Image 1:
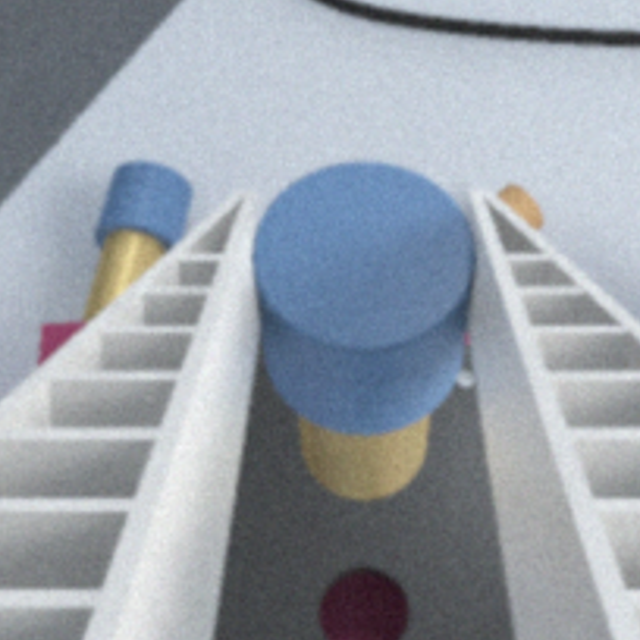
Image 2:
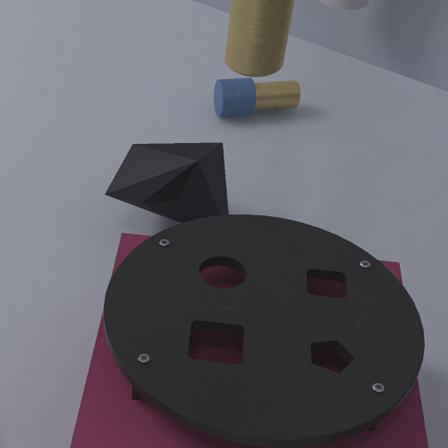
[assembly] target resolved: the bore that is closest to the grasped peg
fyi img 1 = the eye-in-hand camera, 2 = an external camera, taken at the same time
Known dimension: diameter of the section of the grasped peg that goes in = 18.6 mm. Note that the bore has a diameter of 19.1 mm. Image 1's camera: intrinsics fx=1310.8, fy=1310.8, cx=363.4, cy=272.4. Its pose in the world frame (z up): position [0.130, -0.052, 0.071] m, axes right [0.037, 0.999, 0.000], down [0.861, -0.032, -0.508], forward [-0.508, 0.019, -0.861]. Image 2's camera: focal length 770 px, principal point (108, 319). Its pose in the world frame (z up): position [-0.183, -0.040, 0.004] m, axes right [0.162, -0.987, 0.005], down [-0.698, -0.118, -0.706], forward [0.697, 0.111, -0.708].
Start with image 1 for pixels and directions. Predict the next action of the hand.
It's lined up and straight, so slide it straight in.
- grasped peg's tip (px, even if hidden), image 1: (363, 444)
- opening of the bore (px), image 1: (363, 611)
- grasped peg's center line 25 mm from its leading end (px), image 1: (363, 370)
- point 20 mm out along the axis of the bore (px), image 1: (363, 582)
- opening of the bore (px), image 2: (222, 271)
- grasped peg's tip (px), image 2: (253, 64)
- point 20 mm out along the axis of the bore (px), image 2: (228, 232)
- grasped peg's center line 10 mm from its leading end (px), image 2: (257, 34)
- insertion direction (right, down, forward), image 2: [0.00, 0.71, 0.71]
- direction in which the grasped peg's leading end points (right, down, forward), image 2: [-0.01, 0.71, 0.71]
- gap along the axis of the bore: 88.0 mm
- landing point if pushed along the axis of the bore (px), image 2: (222, 271)
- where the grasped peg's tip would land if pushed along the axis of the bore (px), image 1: (363, 611)
